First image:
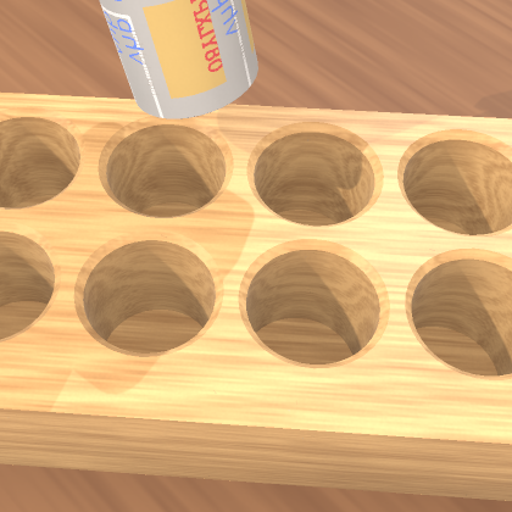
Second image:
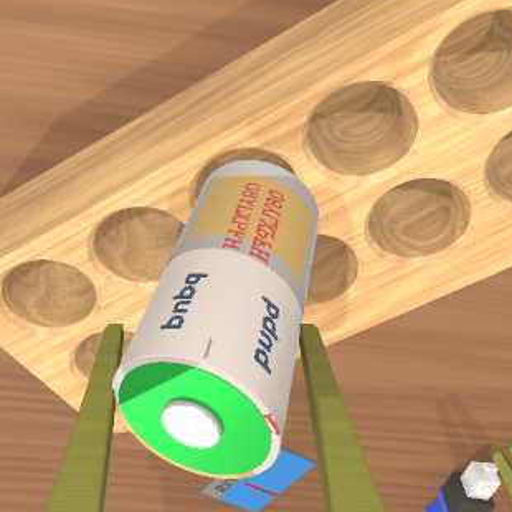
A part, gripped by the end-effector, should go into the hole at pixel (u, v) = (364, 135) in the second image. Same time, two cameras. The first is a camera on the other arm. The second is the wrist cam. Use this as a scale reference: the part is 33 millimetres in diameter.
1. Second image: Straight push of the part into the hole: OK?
No. Tilt the part's back end 16° right and 6° away from the camera, pivoting on its tip. Move the part 35 mm right. Then guide it straight in.
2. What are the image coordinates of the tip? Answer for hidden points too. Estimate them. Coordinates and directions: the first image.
(195, 80)
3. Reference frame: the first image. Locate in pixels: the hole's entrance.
(315, 172)
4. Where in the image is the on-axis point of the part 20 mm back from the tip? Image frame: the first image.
(175, 7)
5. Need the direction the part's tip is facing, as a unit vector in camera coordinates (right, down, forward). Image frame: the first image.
[0.23, 0.62, 0.75]
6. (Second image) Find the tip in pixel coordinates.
(258, 209)
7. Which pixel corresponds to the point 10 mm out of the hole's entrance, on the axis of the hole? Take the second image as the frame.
(373, 154)
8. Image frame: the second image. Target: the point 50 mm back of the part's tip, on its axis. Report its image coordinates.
(208, 368)
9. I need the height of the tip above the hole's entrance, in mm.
21 mm
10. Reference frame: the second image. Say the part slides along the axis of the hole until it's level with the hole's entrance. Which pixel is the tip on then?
(252, 163)
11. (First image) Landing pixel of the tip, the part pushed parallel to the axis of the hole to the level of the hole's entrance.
(197, 138)
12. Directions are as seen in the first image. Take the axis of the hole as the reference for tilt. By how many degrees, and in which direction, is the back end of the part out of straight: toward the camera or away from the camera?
10°, away from the camera
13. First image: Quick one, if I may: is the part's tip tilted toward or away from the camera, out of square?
Toward
